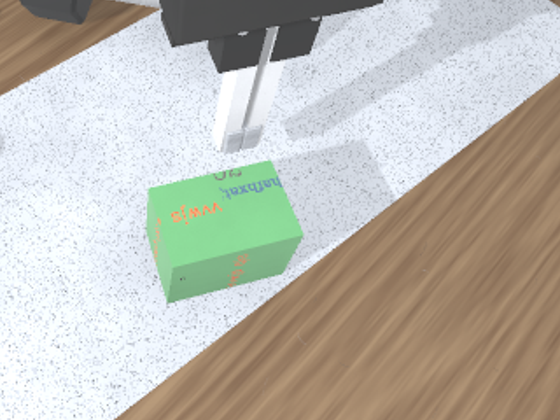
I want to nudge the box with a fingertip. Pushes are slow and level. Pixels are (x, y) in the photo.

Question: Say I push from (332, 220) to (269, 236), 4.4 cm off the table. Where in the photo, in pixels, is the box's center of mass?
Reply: (218, 232)

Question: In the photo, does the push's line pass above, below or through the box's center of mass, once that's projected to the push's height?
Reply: Below it

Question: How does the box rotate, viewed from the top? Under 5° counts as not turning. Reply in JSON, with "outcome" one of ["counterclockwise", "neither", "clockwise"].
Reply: {"outcome": "clockwise"}
